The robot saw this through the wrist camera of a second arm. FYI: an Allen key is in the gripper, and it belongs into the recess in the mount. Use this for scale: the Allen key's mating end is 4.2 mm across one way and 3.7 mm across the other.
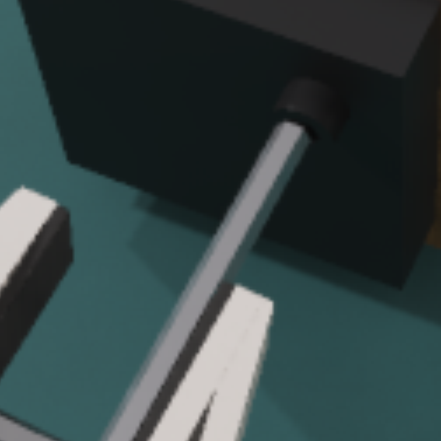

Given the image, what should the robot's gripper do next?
Twist the Allen key 7.9° counterclockwise, as seen from its tail end. Shift the Allen key 0.7 mm right and 2.8 mm farther from the camera. Then slide it straight in.
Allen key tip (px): [294, 131]
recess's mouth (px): [301, 131]
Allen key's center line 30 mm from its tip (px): [170, 356]
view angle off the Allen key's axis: 62.1°
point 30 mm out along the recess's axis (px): [180, 352]
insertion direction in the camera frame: [0.37, -0.71, 0.60]
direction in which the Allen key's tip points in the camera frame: [0.37, -0.71, 0.60]
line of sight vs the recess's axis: 62.0°
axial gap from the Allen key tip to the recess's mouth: 1.8 mm
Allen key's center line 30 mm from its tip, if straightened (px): [170, 356]
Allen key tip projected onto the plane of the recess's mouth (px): [301, 118]
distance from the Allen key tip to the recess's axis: 2.9 mm
